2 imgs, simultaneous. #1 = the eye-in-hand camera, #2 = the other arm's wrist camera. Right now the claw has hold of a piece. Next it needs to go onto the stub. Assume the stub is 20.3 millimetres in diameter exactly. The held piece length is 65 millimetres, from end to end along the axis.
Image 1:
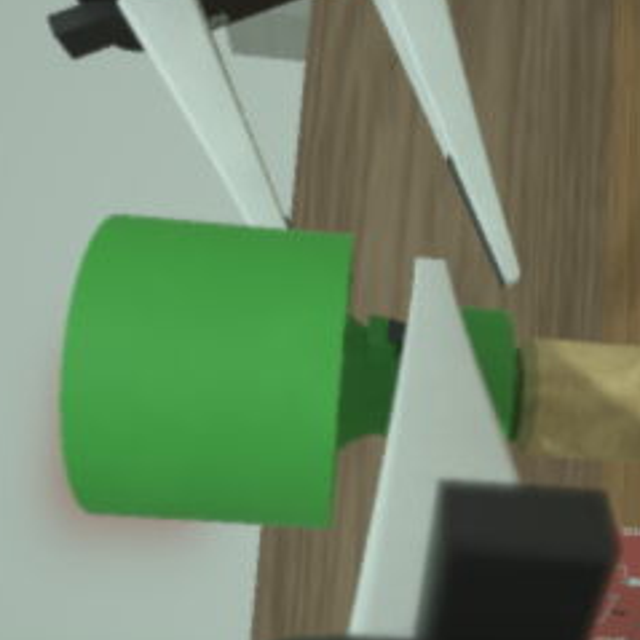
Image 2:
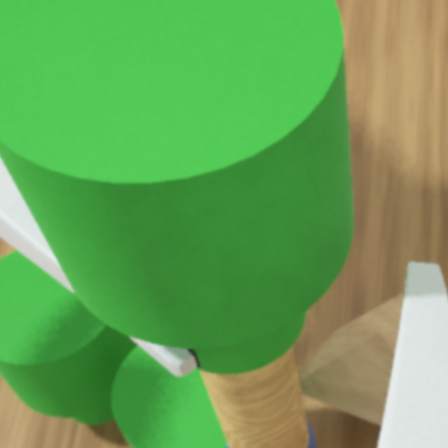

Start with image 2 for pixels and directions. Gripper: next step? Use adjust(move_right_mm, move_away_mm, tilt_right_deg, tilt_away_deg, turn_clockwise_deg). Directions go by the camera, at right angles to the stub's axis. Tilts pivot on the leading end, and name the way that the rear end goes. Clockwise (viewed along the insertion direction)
adjust(-0.1, 0.1, 0, 0, 0)
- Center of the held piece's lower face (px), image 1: (499, 393)
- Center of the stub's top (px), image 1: (514, 395)
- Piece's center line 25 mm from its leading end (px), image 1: (354, 382)
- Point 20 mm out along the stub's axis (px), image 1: (399, 386)
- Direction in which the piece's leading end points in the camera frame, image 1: [0.99, 0.08, 0.08]
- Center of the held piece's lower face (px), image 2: (233, 312)
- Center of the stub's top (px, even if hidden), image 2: (235, 319)
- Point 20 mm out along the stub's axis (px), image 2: (218, 258)
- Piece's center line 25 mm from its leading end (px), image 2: (210, 232)
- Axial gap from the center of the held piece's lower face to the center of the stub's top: 2.7 mm
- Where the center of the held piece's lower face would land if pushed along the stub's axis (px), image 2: (235, 319)
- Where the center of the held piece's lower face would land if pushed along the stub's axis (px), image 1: (514, 394)
